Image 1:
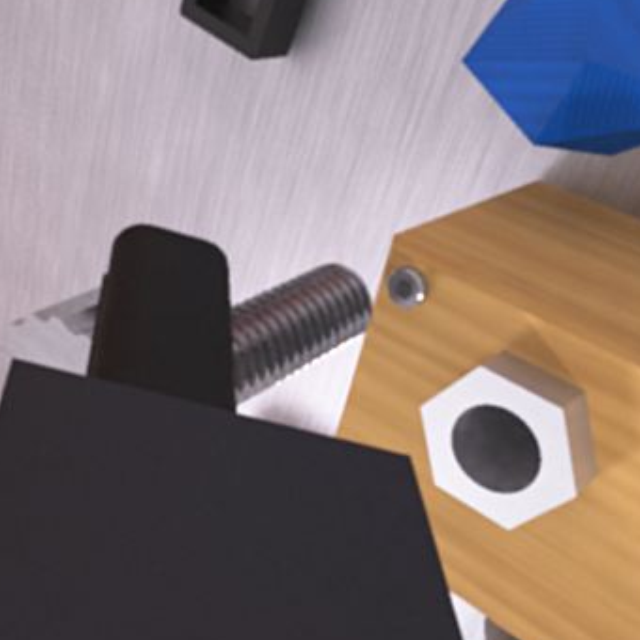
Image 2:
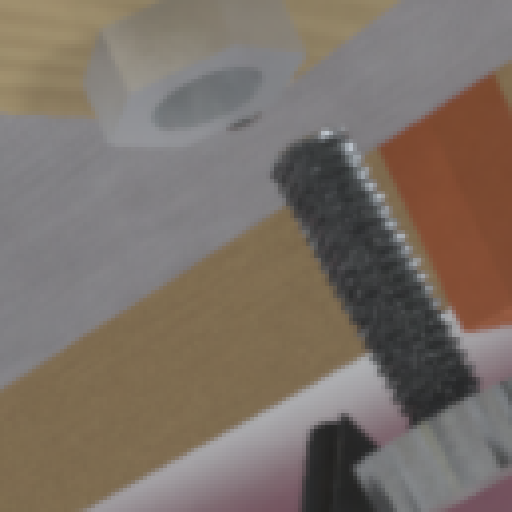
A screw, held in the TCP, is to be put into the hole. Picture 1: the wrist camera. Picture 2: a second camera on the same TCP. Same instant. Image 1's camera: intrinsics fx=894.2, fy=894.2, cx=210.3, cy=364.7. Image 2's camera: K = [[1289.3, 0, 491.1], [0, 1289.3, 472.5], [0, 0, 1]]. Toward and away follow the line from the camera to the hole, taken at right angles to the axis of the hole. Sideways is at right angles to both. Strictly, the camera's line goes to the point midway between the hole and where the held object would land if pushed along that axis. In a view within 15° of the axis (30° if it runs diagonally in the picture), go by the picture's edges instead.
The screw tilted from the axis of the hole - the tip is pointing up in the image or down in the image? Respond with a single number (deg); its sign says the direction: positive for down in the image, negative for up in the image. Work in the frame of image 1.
-2

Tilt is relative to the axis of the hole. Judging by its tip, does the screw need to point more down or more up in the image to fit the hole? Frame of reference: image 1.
down

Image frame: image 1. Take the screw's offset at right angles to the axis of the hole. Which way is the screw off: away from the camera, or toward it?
away

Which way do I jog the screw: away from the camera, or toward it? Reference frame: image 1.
toward

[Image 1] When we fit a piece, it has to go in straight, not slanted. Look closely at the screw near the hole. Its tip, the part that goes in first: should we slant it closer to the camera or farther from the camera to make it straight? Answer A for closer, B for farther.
B

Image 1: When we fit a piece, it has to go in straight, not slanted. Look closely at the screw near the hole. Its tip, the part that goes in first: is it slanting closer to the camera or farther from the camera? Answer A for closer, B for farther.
A
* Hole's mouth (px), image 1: (494, 449)
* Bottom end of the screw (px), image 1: (340, 300)
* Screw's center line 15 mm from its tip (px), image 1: (273, 335)
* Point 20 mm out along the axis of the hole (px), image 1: (417, 511)
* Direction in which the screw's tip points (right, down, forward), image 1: [0.69, -0.35, 0.63]
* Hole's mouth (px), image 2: (208, 99)
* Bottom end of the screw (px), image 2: (307, 150)
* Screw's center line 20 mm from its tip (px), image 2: (380, 285)
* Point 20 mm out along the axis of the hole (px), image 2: (285, 268)
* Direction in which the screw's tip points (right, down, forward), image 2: [-0.48, -0.88, 0.05]
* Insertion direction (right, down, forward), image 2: [-0.42, -0.91, 0.02]
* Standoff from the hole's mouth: 0.5 mm
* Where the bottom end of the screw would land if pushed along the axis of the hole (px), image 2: (305, 146)
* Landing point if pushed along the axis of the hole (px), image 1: (342, 300)

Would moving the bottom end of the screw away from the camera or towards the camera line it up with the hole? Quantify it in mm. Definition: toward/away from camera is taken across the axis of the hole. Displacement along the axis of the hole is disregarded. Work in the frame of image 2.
28.4 mm towards

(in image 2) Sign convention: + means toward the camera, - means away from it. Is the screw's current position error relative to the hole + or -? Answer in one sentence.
The error is -.

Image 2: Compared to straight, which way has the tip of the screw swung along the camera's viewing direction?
Away from the camera

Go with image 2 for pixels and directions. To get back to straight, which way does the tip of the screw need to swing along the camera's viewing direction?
Toward the camera
